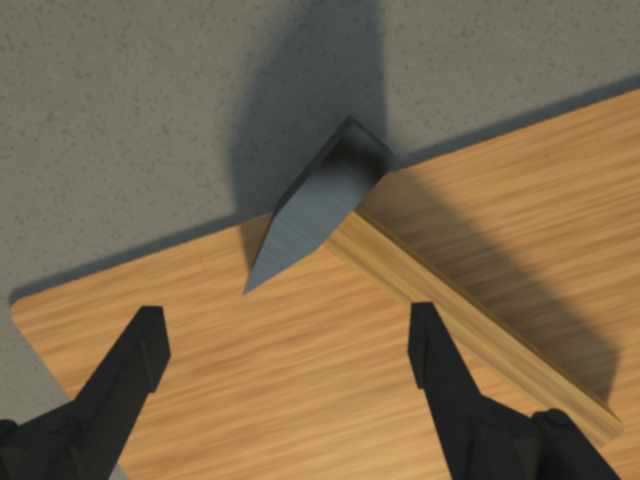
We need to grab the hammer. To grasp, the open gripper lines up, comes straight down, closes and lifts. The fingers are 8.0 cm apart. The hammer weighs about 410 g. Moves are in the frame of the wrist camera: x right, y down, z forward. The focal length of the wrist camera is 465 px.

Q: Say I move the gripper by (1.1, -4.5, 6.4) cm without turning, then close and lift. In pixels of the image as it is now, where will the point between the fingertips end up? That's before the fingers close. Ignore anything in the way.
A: (321, 207)

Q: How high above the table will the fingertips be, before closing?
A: 1.3 cm

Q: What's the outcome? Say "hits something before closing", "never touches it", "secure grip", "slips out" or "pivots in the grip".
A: secure grip
